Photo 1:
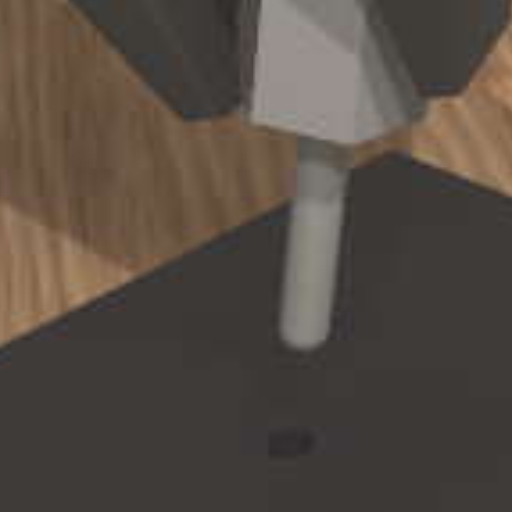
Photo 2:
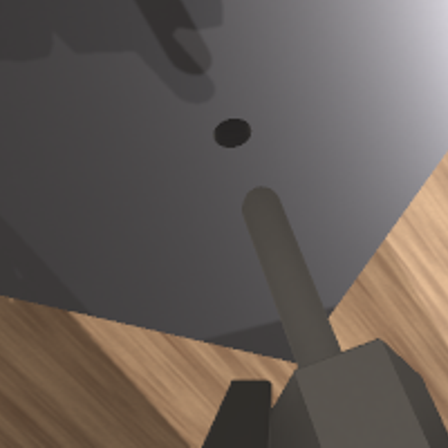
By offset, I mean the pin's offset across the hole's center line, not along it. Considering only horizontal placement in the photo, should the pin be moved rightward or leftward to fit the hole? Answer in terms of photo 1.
It should be moved leftward.
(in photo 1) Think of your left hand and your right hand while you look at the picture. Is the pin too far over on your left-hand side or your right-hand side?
It's too far over on the right-hand side.
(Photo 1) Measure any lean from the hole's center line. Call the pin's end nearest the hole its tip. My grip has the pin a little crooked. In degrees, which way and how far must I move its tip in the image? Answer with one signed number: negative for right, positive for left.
-10.7°
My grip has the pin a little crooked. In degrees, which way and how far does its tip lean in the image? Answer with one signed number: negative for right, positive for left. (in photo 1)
10.7°
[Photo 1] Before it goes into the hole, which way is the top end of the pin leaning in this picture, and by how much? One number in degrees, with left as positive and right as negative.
-10.7°
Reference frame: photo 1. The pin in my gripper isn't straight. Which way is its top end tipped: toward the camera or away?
Toward the camera.
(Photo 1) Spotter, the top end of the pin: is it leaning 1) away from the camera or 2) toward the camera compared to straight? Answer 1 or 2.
2
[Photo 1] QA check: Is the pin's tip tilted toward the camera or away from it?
The tip is tilted 4.1° away from the camera.
